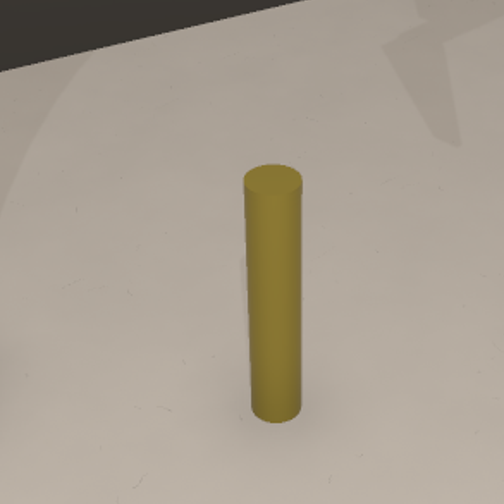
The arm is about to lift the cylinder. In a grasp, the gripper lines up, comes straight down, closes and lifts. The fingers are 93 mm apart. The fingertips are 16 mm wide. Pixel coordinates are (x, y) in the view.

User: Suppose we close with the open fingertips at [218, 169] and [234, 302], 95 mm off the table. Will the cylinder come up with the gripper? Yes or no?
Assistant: No
